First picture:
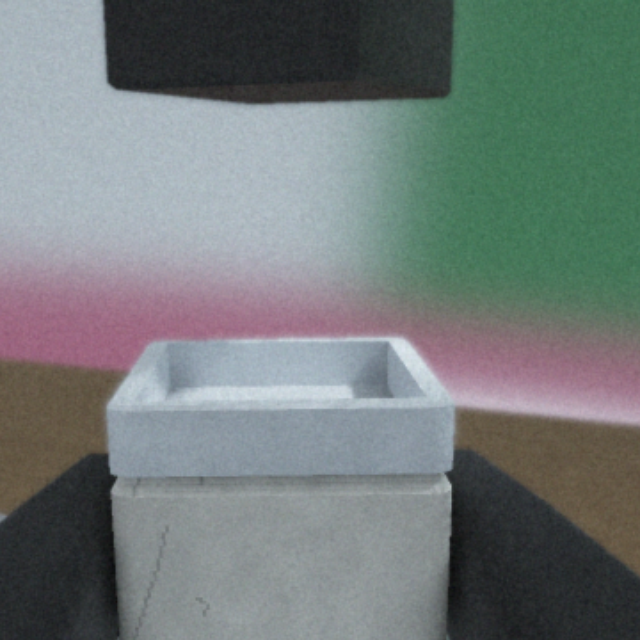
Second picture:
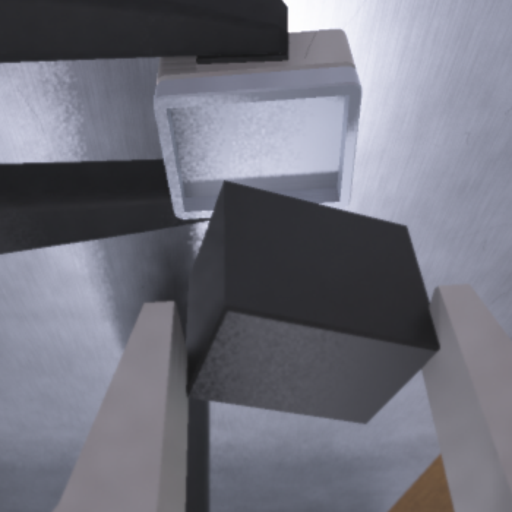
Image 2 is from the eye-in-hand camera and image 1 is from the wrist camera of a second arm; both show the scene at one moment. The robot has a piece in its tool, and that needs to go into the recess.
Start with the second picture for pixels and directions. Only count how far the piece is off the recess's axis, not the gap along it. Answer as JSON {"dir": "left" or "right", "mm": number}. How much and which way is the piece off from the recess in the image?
{"dir": "right", "mm": 5}

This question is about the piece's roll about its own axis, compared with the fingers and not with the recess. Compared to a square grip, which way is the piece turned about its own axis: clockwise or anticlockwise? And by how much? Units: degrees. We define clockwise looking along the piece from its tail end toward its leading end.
clockwise, 21.4 degrees

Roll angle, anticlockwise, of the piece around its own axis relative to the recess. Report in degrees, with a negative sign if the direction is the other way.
-21.4

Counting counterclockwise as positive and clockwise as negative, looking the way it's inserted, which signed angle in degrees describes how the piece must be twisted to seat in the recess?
21.4°

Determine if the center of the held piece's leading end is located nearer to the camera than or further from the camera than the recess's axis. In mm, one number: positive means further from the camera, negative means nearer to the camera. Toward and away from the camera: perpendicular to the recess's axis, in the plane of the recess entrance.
2

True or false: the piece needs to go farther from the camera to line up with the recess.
False
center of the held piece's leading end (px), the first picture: (294, 94)
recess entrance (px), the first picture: (279, 366)
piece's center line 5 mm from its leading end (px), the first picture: (294, 40)
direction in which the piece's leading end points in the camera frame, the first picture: [0.01, 0.95, 0.30]
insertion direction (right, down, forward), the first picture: [0.01, 0.95, 0.30]
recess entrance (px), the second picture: (259, 158)
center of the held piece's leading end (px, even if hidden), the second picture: (292, 250)
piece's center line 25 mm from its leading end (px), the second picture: (305, 362)
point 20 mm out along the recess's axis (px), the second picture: (264, 222)
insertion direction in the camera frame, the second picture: [-0.02, -0.79, 0.61]
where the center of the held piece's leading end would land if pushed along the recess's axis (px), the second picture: (283, 164)
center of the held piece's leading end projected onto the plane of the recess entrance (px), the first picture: (296, 358)

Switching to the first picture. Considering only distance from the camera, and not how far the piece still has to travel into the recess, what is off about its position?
It is too far from the camera

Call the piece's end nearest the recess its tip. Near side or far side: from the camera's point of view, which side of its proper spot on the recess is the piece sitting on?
Far side
